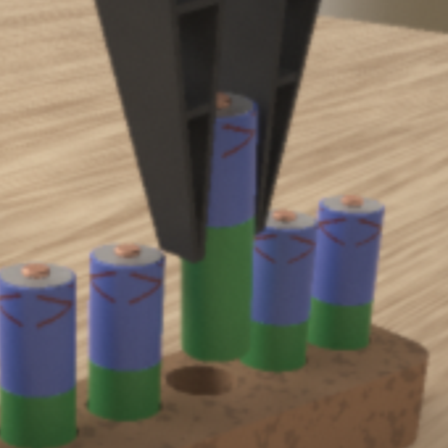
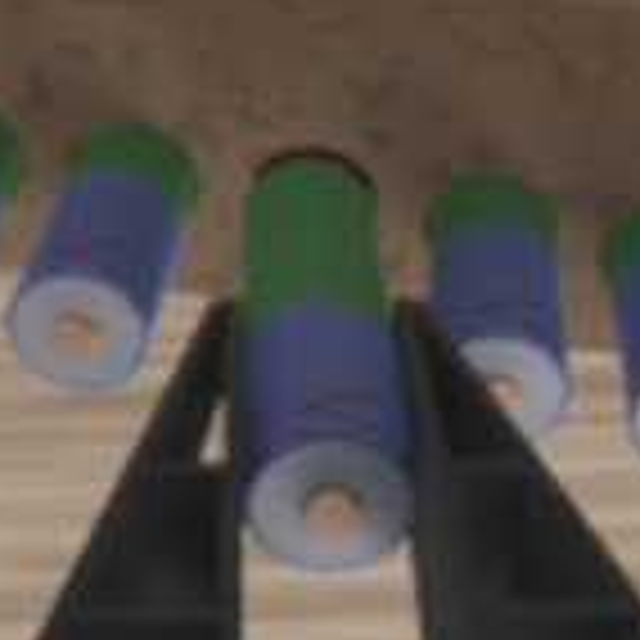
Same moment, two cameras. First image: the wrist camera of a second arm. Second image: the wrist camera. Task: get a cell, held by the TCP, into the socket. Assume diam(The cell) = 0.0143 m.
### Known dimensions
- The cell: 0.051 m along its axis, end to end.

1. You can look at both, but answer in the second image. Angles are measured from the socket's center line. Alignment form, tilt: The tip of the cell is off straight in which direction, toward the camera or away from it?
The tip is off straight by 3° away from the camera.
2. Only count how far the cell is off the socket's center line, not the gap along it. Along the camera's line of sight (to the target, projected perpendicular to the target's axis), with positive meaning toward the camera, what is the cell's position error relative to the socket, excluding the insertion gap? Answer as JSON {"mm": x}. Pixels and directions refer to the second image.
{"mm": 3.4}
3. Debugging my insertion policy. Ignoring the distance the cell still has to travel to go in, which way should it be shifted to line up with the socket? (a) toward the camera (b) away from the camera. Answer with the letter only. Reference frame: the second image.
b
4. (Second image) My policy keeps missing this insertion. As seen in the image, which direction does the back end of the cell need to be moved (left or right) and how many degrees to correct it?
Left, 7 degrees
